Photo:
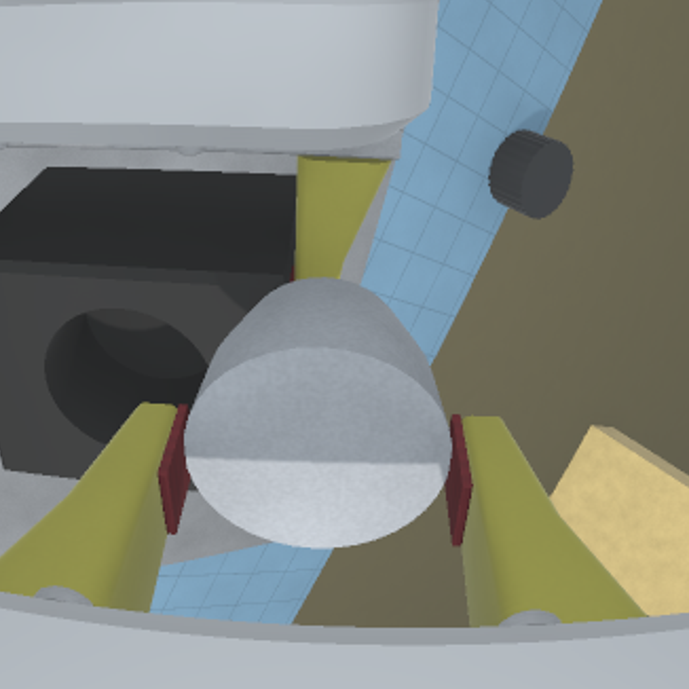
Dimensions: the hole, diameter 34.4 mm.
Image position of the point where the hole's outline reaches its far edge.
(116, 448)
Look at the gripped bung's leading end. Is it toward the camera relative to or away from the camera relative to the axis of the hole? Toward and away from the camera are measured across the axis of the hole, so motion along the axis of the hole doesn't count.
toward
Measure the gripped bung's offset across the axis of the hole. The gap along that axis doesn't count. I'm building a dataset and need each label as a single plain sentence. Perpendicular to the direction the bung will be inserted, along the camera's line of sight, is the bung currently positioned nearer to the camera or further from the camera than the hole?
It is positioned nearer to the camera.
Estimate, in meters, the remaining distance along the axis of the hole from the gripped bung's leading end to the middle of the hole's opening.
0.0119 m
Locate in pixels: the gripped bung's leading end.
(322, 348)
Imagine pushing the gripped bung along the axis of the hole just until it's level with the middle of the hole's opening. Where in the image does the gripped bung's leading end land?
(325, 311)
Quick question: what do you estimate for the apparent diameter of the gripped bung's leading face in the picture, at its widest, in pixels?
161 px
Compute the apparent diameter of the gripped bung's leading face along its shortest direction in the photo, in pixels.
134 px
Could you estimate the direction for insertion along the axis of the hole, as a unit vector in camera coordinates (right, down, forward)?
[0.02, -0.43, 0.90]
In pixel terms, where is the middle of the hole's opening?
(127, 385)
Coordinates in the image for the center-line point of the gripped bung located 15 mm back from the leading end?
(319, 405)
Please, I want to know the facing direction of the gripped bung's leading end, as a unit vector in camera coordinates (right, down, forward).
[0.02, -0.44, 0.90]
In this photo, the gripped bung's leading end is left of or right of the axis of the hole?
right
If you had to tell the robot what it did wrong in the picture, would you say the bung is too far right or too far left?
I'd say it's too far right.
